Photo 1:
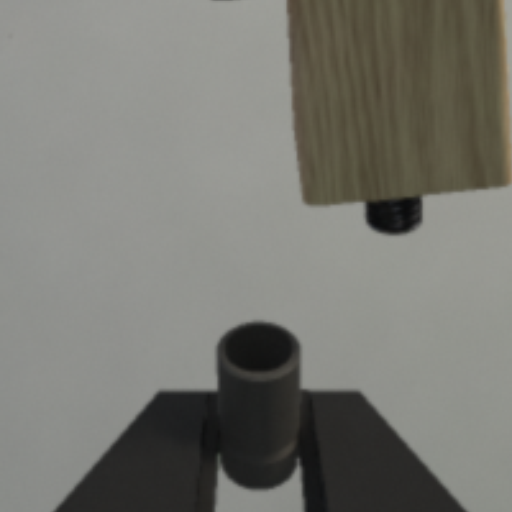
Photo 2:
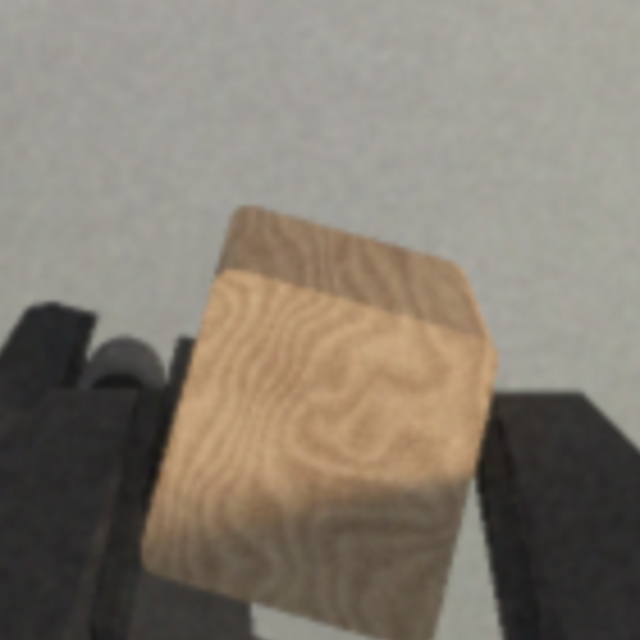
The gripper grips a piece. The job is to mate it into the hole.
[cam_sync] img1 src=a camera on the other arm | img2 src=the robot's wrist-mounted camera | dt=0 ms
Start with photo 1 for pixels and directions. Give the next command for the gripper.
Tilt the piece's tail end 6 degrees right and 2 degrees to the far side, pivoting on its tip. Shift the piece 20.9 mm left and 20.7 mm to the near side. Then slide it straight in.
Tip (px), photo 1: (393, 220)
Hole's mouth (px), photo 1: (258, 347)
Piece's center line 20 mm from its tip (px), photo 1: (388, 114)
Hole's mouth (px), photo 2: (117, 411)
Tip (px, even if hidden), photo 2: (320, 337)
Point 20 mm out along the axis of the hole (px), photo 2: (110, 448)
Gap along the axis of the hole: 11.6 mm
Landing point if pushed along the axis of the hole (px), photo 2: (310, 324)
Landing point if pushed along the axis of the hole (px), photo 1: (389, 277)
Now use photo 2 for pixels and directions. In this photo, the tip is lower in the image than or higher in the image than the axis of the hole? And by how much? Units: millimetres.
Higher, 11.3 mm
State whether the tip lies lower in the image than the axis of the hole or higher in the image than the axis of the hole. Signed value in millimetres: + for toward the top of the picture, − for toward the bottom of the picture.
+11.3
